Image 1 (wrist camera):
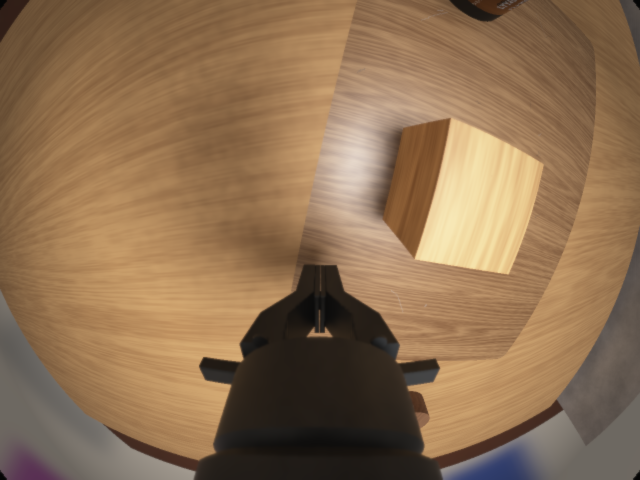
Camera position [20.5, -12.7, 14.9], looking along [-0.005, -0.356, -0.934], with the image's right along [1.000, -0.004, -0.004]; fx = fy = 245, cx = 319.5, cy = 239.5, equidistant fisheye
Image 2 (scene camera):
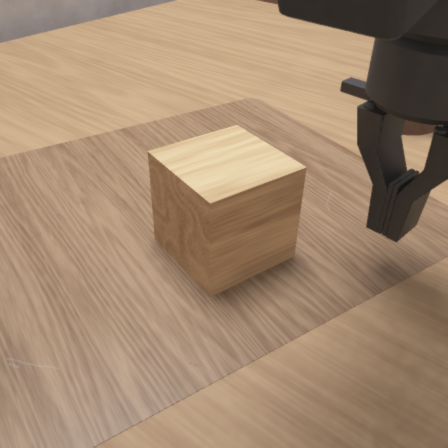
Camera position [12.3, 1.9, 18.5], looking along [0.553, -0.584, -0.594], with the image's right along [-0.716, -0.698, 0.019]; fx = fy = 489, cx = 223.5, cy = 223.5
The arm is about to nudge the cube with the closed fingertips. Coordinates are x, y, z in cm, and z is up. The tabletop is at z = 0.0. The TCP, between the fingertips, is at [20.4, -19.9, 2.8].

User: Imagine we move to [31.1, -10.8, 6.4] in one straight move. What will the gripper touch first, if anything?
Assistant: The cube

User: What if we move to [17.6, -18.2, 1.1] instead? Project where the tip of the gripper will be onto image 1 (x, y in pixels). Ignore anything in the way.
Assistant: [273, 243]

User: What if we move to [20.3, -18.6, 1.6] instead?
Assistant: [317, 252]
